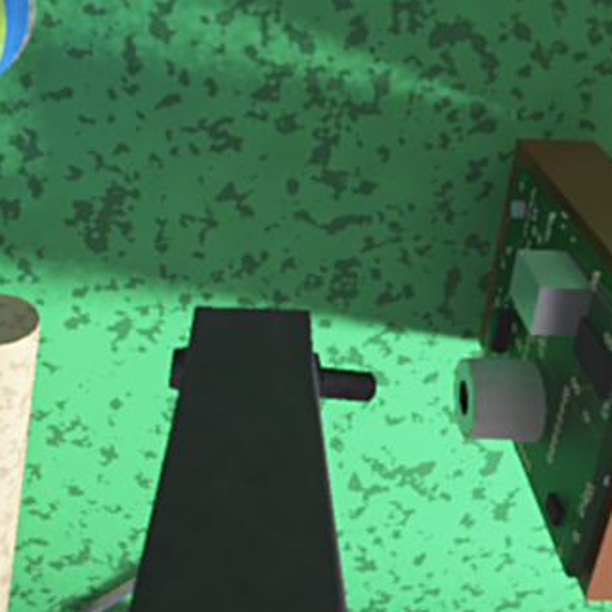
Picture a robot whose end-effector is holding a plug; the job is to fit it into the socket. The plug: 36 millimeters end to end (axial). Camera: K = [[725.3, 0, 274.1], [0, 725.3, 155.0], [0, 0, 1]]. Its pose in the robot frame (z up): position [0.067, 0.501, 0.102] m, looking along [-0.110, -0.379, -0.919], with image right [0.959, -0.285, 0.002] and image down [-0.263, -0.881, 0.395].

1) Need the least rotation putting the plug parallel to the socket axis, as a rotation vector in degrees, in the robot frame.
[-2, -5, 9]
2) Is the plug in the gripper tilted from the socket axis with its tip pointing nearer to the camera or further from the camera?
further
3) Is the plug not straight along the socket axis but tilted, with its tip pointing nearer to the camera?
no
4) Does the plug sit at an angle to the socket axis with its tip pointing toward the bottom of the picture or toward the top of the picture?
down
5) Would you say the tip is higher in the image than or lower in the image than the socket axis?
higher
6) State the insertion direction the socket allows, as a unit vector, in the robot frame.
[0.95, -0.32, 0.00]
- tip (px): (373, 387)
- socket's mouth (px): (463, 397)
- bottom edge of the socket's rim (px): (464, 416)
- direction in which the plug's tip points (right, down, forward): [0.98, 0.14, 0.16]
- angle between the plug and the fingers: 86 degrees
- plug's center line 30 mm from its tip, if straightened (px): (206, 382)
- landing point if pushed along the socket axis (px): (463, 390)
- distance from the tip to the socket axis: 1.3 mm
